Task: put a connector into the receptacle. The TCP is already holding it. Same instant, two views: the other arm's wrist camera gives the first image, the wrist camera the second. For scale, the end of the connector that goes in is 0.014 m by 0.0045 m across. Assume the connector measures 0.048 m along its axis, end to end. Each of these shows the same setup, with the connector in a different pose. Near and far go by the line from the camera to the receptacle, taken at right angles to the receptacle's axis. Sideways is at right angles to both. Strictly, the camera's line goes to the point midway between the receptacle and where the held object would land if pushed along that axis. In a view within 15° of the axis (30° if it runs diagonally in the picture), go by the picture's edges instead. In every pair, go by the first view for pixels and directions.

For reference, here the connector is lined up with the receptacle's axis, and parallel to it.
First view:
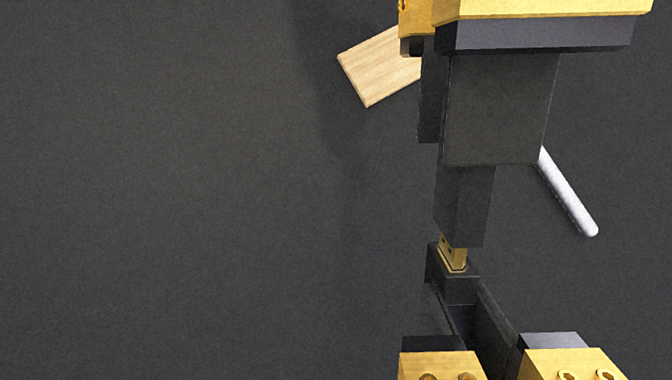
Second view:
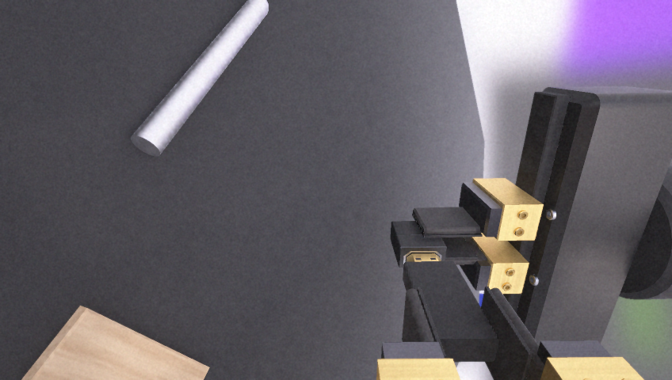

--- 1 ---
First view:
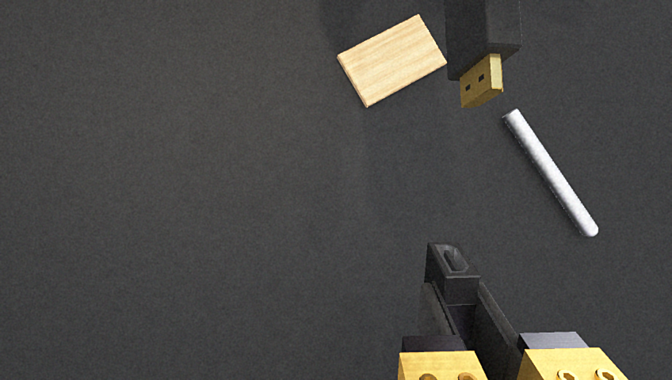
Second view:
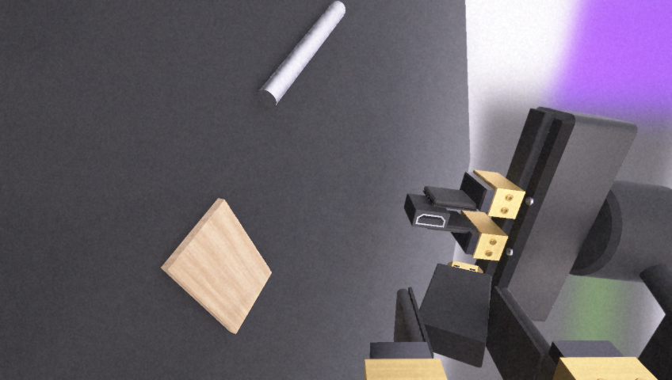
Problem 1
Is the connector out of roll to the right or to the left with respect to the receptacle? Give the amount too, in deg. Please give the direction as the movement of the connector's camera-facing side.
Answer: 9 deg right
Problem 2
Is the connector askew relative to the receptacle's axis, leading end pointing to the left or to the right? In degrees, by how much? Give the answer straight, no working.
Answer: 10 deg right
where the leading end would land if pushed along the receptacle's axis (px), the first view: [461, 258]

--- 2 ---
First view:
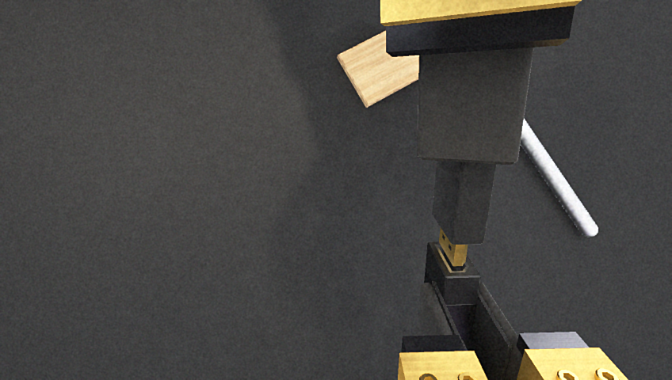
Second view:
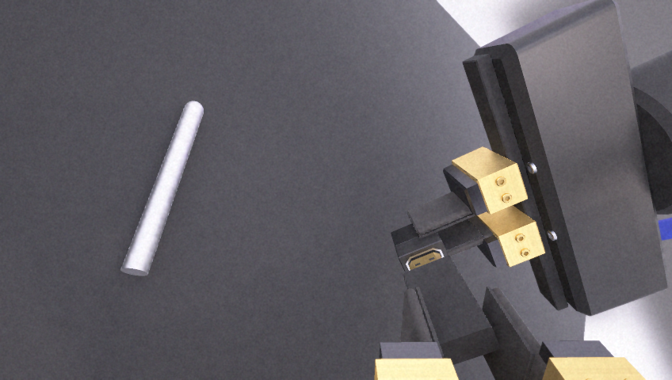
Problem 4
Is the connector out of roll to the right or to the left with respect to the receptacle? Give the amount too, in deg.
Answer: 0 deg
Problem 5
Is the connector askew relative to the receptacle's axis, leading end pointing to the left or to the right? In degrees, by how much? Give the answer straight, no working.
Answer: 0 deg
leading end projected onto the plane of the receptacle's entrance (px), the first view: [452, 257]

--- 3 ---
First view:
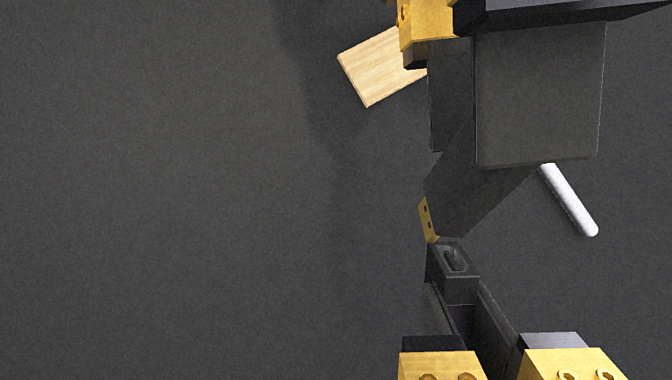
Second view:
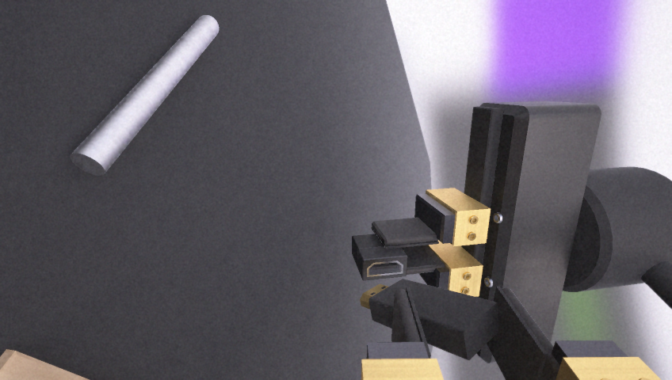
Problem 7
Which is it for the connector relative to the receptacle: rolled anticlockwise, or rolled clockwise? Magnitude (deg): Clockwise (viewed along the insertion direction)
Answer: 5 deg anticlockwise
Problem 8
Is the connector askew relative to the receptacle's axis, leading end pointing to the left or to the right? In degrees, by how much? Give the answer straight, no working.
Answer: 24 deg left
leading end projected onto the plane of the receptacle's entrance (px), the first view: [425, 245]

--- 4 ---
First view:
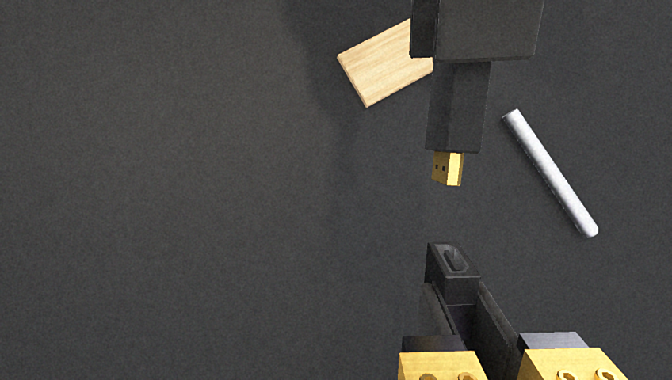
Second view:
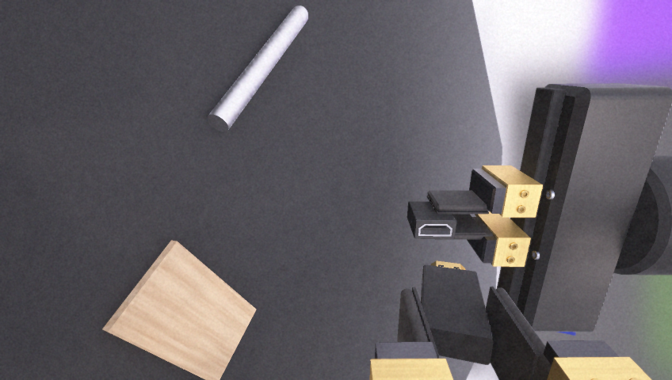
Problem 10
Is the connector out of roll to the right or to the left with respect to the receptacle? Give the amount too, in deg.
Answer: 0 deg
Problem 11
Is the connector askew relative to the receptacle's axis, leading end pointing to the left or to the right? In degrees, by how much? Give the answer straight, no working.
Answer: 0 deg
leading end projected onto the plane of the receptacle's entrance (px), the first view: [438, 257]

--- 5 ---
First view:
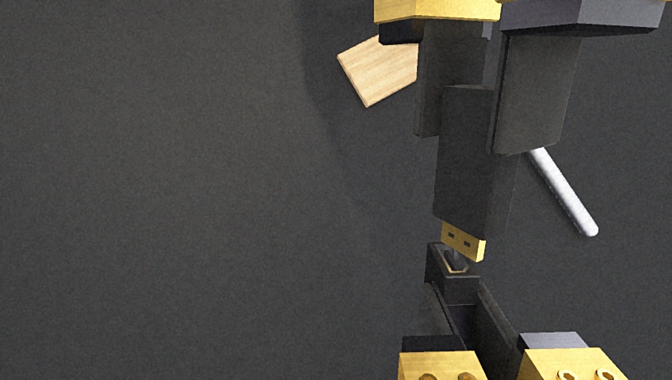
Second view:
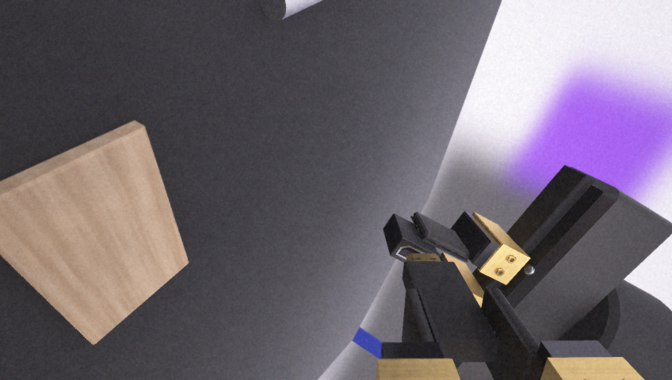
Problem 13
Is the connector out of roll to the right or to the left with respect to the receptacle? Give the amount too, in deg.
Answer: 28 deg right
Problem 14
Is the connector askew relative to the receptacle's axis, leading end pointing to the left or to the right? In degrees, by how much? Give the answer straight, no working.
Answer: 0 deg
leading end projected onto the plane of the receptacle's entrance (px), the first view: [461, 259]
